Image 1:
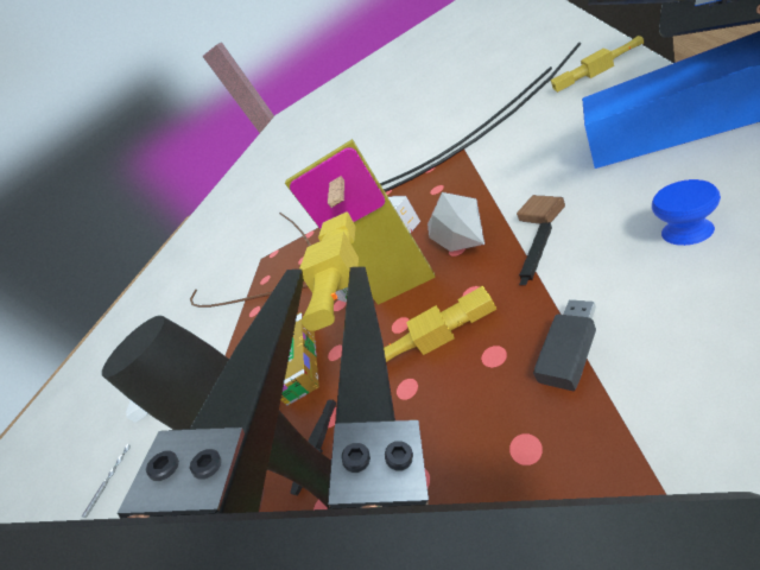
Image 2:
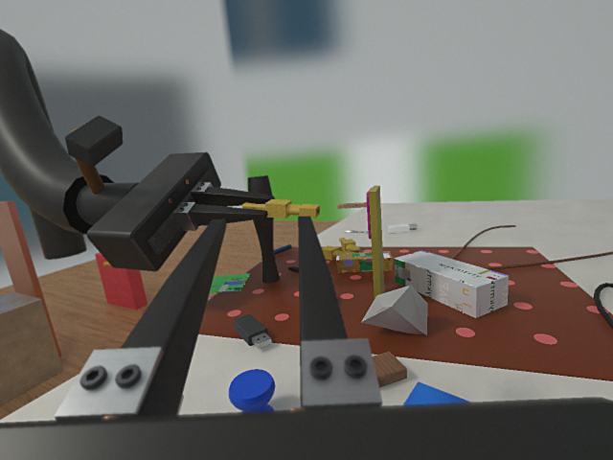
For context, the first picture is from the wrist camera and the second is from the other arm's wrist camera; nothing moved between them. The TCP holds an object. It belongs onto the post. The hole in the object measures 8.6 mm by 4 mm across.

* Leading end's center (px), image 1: [339, 225]
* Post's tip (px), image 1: [335, 202]
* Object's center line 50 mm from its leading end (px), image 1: [327, 277]
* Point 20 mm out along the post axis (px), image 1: [334, 220]
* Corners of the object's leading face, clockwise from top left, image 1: [322, 222], [347, 211], [356, 227], [331, 238]
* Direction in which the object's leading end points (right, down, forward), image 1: [0.00, -0.53, 0.85]
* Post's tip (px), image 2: [338, 206]
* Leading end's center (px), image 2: [318, 211]
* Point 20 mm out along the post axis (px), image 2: [317, 207]
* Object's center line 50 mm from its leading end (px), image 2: [269, 208]
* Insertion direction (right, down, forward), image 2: [0.95, -0.02, -0.31]
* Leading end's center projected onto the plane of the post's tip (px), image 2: [338, 210]
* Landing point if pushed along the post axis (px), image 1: [340, 207]

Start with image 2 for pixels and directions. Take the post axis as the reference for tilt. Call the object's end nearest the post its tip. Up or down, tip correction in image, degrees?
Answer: Up 6°

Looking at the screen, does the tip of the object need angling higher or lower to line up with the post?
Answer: Higher

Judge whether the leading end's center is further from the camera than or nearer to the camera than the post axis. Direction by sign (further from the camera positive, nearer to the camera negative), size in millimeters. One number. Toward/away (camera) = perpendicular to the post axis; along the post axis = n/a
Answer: 0.1

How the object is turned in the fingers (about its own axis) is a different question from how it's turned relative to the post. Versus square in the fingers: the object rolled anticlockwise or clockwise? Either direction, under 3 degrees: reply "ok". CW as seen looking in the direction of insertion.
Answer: Anticlockwise

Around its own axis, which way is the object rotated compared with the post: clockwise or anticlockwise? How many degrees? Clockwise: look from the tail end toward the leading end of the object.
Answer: Clockwise, 5 degrees

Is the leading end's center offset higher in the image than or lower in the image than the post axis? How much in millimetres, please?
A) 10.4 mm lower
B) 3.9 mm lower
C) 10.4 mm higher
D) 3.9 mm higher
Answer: B

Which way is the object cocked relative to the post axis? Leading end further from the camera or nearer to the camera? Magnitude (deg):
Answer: Further, 1 degree
